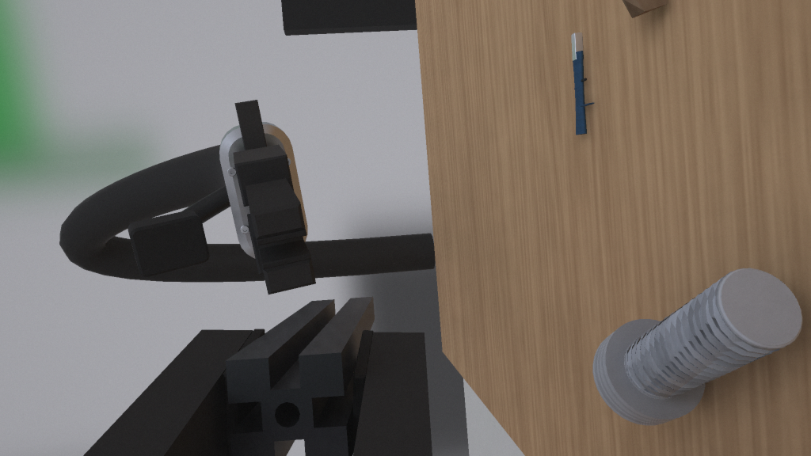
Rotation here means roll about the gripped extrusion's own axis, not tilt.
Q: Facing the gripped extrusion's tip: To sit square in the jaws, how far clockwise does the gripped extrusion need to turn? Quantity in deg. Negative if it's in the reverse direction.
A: -5
